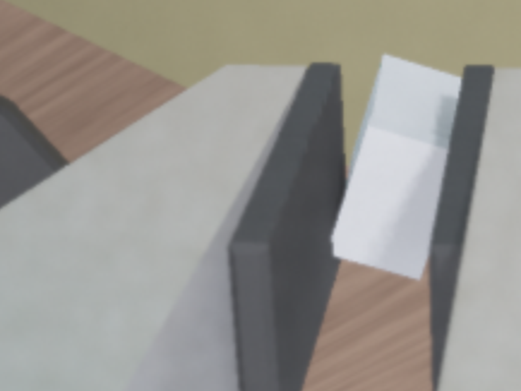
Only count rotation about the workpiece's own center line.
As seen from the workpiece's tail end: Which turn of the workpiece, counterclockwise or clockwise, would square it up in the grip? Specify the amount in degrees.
counterclockwise, 18.3 degrees
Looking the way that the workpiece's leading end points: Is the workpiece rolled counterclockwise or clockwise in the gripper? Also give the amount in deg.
clockwise, 18.3 degrees
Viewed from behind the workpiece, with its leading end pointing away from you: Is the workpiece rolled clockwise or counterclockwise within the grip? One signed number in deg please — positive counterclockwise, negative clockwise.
-18.3
